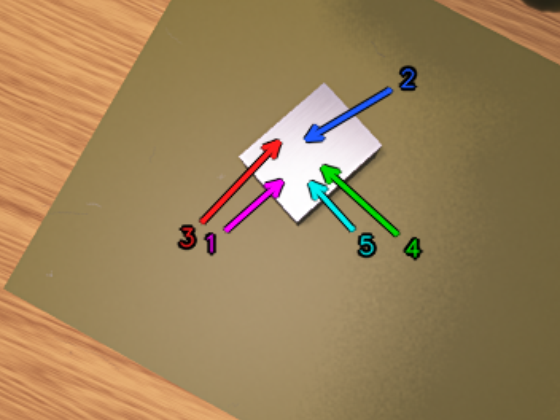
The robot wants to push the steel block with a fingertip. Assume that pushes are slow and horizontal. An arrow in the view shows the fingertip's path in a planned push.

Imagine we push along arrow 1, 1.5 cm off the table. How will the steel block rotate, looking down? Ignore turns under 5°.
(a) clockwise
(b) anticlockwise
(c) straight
c
